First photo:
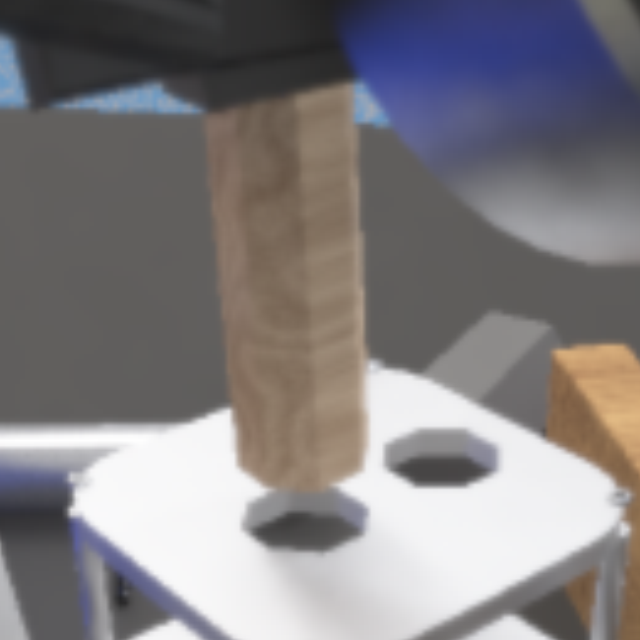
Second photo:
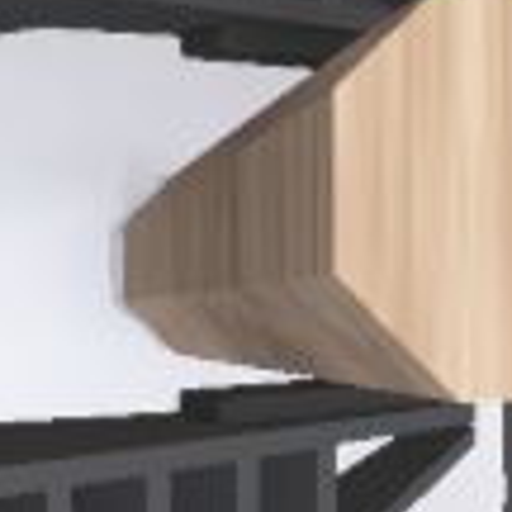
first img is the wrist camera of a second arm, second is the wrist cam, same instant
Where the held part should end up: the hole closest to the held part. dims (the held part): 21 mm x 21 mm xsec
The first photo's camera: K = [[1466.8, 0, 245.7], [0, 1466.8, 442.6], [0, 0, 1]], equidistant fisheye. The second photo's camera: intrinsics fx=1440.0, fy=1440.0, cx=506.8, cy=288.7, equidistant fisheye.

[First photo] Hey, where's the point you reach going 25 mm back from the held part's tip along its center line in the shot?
(294, 321)

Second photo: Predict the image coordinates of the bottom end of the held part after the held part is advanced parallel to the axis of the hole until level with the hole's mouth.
(193, 262)

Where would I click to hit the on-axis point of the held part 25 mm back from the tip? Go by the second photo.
(251, 254)

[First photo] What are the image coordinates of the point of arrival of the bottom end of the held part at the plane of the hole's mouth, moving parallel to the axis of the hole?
(305, 517)

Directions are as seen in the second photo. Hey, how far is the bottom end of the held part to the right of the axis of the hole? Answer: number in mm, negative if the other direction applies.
0

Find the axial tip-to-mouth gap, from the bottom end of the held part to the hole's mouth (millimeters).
12

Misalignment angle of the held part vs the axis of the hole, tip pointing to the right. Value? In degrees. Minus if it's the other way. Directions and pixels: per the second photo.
1

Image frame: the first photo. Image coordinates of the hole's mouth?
(305, 517)

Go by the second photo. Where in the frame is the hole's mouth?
(193, 262)

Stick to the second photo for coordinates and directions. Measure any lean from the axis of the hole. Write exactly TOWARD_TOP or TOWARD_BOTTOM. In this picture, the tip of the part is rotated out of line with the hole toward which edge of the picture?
TOWARD_BOTTOM

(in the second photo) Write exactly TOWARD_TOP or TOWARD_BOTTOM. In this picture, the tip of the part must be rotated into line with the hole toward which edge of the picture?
TOWARD_TOP

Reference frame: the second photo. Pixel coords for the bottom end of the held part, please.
(211, 263)

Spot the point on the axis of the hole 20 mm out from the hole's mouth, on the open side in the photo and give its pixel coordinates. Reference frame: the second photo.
(223, 264)

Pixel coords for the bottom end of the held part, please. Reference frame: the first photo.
(303, 455)
